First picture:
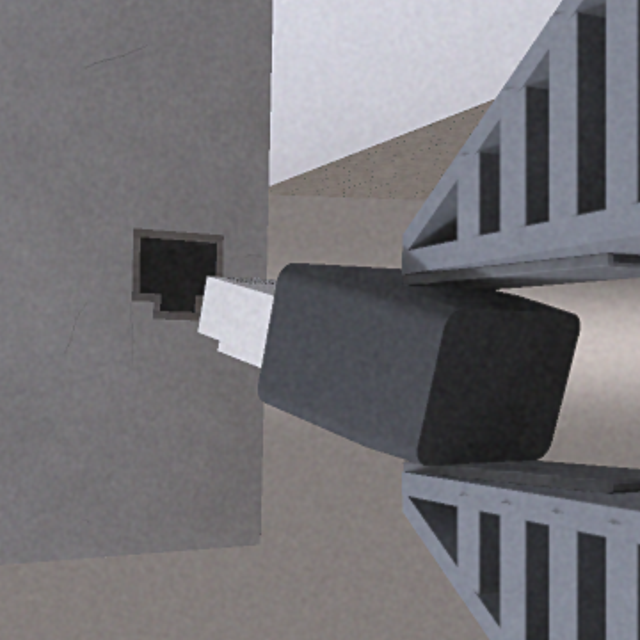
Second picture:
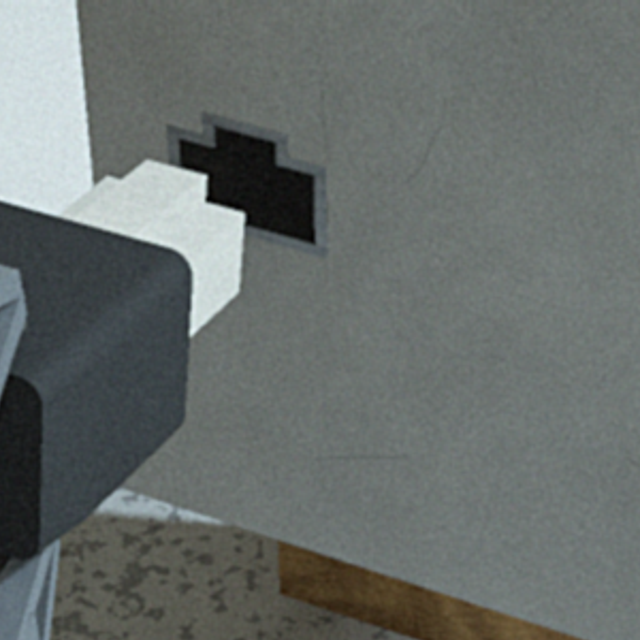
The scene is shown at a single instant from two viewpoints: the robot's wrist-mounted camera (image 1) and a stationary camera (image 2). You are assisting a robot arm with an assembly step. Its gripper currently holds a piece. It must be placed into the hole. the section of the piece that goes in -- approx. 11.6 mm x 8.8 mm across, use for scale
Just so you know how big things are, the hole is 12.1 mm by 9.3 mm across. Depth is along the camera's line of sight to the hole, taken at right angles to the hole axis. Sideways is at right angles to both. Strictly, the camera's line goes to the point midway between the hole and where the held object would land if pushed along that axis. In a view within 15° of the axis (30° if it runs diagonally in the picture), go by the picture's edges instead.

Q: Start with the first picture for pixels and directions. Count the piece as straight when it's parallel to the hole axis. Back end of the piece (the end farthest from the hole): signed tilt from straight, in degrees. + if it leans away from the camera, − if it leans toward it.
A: -2°
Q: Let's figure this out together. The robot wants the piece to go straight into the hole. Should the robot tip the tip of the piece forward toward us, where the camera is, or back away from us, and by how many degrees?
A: Forward toward us, 2 degrees.
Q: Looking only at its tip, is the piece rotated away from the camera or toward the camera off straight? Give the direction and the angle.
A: Away from the camera, 2°
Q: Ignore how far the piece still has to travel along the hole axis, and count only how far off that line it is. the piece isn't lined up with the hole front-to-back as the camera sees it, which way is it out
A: forward, toward the camera
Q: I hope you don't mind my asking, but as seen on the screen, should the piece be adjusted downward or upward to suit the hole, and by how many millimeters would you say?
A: Upward, 5.3 mm
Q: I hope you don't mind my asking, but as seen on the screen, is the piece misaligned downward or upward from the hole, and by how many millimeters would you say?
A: Downward, 5.3 mm
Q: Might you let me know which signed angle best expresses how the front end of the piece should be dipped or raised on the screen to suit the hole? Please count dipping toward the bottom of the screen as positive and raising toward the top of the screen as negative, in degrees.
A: +14°
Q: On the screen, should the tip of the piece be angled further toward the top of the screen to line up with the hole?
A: No
